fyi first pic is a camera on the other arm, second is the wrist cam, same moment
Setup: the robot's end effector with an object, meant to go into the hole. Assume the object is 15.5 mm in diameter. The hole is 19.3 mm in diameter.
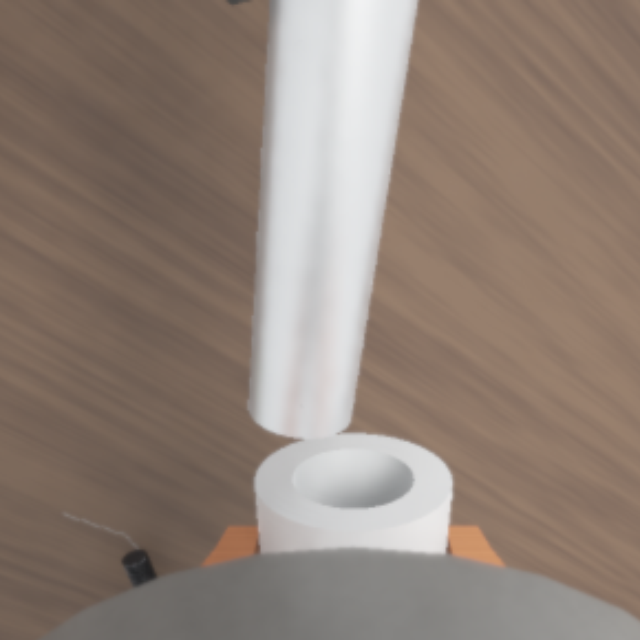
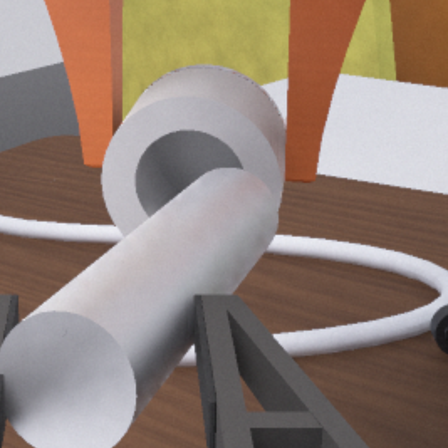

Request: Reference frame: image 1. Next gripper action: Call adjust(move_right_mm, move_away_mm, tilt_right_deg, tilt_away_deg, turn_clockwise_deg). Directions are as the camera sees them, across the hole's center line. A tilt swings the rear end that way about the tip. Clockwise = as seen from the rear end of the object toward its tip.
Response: adjust(8.0, -1.1, -8, 6, 0)
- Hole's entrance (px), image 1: (353, 476)
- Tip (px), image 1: (300, 410)
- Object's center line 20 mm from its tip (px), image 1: (314, 279)
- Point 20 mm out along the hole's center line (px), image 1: (354, 354)
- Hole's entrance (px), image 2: (190, 184)
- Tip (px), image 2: (230, 214)
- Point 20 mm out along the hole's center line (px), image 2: (173, 226)
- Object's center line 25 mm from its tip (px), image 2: (190, 256)
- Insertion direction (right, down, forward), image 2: [0.19, -0.18, 0.97]
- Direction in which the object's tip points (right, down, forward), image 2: [0.32, -0.07, 0.95]
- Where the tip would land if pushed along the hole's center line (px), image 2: (237, 192)
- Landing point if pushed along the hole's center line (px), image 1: (302, 474)
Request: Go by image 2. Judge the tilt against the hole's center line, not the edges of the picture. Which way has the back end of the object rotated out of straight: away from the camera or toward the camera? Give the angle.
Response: Toward the camera, 4°
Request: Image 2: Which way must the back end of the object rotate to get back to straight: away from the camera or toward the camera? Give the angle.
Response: Away from the camera, 4°
